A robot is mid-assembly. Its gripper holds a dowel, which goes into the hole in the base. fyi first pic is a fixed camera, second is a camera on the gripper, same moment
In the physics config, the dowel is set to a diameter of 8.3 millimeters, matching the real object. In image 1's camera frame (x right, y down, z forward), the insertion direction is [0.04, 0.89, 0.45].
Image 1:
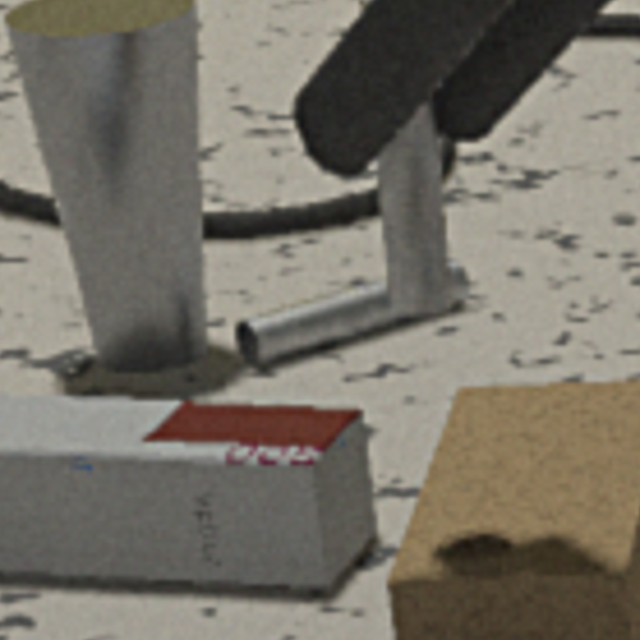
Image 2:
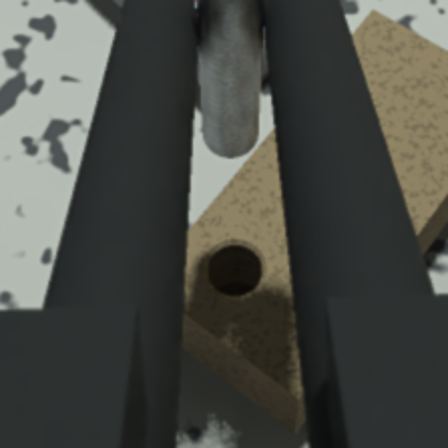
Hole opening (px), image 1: (477, 543)
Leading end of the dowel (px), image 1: (421, 305)
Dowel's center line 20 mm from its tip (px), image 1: (407, 158)
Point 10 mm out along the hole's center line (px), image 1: (469, 474)
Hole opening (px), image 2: (234, 268)
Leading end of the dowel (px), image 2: (230, 133)
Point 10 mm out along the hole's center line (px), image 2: (233, 244)
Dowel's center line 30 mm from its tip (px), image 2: (230, 16)
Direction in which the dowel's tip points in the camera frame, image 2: [0.05, 0.54, 0.84]
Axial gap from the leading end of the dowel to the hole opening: 31.4 mm
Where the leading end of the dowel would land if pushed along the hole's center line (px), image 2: (235, 222)
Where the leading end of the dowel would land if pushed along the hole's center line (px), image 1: (447, 524)
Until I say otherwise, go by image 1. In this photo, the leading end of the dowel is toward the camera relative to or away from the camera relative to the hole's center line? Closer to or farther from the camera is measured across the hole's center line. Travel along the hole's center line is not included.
Away
